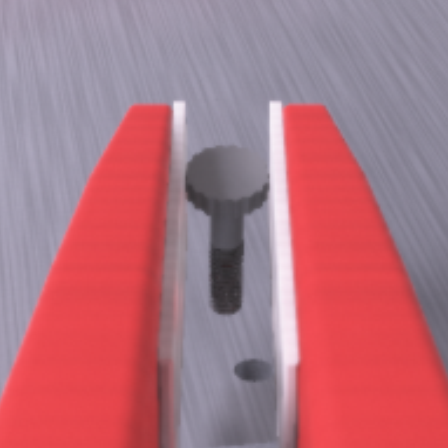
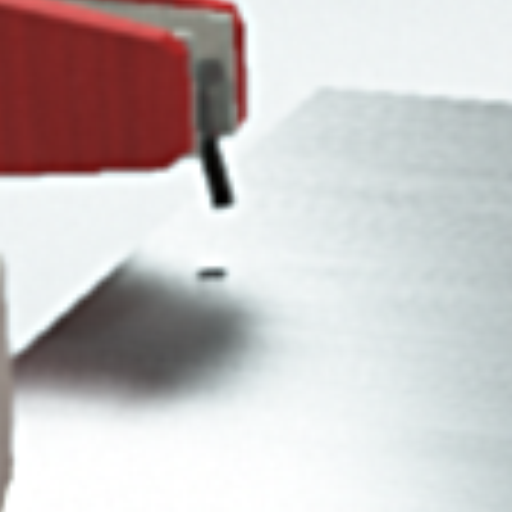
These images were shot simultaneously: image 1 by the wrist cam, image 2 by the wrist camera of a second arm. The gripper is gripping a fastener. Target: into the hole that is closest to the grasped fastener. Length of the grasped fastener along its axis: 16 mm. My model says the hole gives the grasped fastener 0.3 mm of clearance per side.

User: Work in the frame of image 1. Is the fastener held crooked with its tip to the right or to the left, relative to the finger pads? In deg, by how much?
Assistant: left, 1°
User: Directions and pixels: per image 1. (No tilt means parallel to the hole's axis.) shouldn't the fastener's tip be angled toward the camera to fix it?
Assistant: yes
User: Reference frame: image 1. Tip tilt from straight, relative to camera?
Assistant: 14° away from the camera.
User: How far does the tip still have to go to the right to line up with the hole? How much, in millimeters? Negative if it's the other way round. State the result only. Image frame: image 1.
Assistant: 2.5
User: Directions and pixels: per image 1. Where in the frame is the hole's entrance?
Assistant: (253, 370)
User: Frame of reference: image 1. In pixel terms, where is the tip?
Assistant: (225, 304)
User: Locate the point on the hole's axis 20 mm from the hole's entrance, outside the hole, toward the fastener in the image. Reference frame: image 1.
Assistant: (254, 173)
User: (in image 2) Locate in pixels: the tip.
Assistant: (224, 207)
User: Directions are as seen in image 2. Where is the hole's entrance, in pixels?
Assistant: (212, 273)
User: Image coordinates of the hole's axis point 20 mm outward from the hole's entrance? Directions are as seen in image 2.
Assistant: (205, 95)
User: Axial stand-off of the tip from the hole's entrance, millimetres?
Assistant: 6.7 mm
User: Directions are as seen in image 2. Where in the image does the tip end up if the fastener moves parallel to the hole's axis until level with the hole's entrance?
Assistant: (226, 265)
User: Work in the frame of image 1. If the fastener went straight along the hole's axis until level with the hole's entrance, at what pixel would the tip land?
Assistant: (226, 368)
